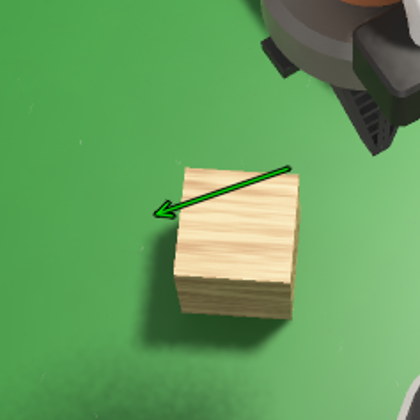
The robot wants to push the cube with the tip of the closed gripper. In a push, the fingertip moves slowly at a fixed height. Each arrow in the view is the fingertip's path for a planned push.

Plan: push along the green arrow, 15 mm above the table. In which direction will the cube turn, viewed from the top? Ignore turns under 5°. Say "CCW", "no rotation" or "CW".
CCW

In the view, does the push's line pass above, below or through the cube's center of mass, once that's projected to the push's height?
Above it

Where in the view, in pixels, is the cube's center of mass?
[239, 244]

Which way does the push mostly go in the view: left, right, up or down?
left
